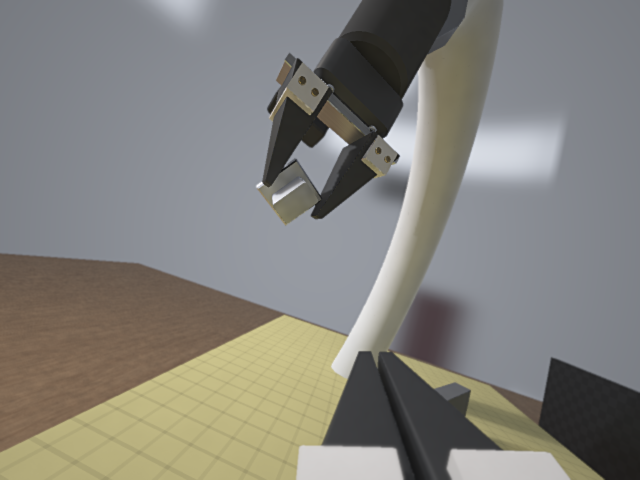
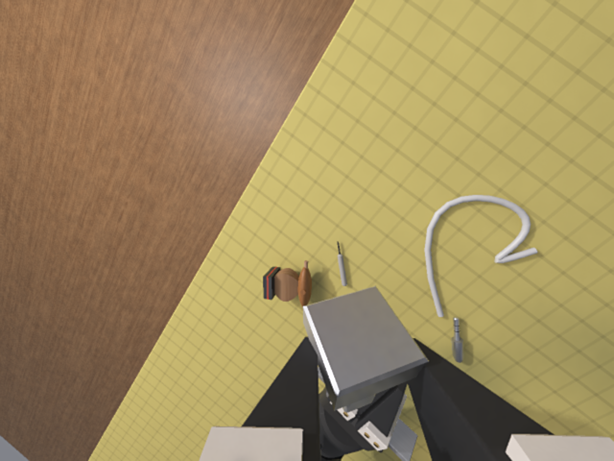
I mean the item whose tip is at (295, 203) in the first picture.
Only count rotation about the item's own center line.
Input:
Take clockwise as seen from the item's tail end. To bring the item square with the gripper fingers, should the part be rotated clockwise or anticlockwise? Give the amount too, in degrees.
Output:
Clockwise, 20°

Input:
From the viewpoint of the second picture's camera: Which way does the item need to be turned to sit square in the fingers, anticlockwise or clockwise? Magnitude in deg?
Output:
Clockwise, 20°

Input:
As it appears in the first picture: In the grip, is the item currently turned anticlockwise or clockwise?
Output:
Clockwise

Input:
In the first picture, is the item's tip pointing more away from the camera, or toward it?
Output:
Toward

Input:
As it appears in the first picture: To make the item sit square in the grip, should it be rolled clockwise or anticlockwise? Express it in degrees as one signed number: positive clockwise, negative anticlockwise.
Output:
-20
